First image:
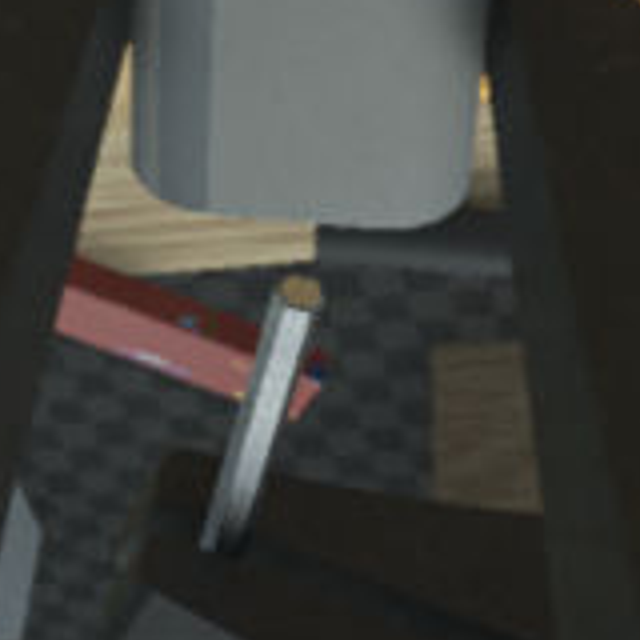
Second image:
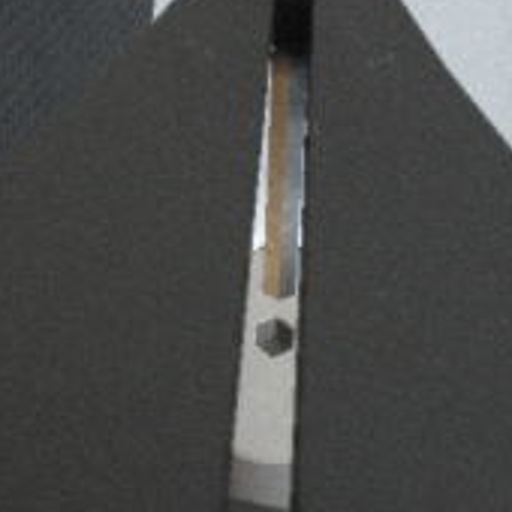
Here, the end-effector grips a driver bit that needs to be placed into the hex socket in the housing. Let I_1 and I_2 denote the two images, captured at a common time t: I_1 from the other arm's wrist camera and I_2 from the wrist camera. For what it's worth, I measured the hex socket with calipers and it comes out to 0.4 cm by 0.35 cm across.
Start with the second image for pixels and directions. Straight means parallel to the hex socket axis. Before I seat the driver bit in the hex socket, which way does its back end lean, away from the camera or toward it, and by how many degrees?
Away from the camera, by 9.9 degrees.
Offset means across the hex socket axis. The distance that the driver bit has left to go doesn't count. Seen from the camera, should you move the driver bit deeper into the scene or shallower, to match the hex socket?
Deeper
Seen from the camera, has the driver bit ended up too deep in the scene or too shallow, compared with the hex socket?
Too shallow
